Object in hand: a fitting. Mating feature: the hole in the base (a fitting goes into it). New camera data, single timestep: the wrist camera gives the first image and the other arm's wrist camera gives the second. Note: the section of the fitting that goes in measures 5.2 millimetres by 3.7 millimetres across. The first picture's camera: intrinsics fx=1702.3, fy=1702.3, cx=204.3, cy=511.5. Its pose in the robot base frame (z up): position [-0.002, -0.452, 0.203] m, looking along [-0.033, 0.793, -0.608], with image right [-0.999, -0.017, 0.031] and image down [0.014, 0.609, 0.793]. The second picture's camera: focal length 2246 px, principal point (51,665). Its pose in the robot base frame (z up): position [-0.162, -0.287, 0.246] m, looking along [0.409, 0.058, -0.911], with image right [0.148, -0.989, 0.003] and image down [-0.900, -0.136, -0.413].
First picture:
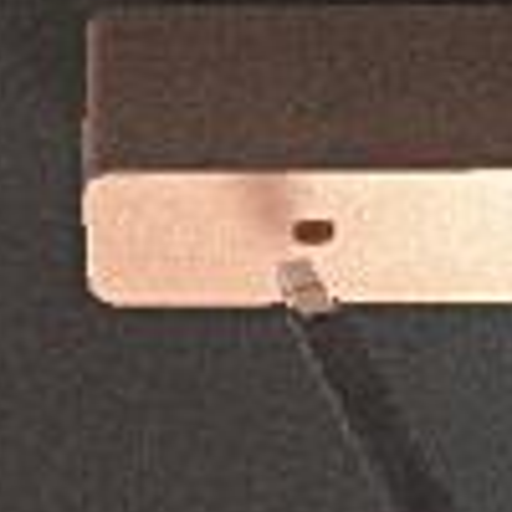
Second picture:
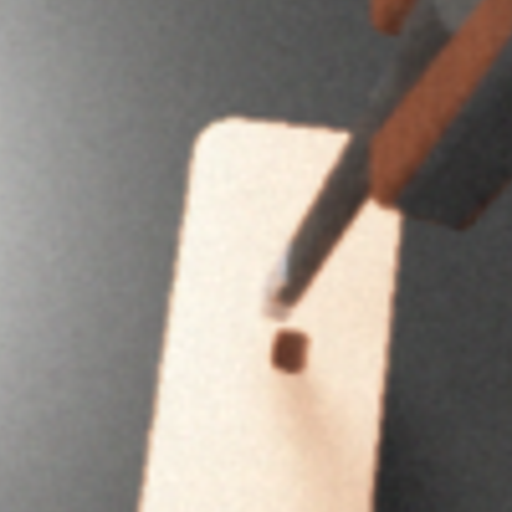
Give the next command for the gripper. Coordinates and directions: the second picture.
Swing the fitting's tail end 8° left and 14° to the far side, pivoting on its tip. Shift the fitting 2.4 mm right and 3.0 mm to the near side. Then slide it straight in.
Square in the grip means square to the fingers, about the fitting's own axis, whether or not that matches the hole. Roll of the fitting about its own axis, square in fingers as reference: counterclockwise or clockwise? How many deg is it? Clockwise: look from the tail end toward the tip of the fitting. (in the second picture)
Hard to tell from this view: probably between 19° clockwise and 12° counterclockwise. I'd look again from closer, or from another side.
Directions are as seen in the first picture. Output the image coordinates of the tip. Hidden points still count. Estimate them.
(292,270)
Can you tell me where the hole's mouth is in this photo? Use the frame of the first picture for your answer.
(314,232)
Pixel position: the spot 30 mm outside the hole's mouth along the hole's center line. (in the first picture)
(331,401)
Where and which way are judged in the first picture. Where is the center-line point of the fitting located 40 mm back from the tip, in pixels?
(399,468)
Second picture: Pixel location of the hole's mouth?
(290,350)
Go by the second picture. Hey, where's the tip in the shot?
(277,299)
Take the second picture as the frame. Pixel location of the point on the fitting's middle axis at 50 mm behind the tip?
(391,117)
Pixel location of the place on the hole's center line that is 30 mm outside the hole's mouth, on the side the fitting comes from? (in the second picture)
(321,184)
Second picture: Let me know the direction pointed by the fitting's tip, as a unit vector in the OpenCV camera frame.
[-0.10, 0.16, 0.98]
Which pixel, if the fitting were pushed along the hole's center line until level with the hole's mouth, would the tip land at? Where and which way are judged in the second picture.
(273,324)
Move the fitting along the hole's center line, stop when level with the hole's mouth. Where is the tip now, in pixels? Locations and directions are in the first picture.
(290,245)
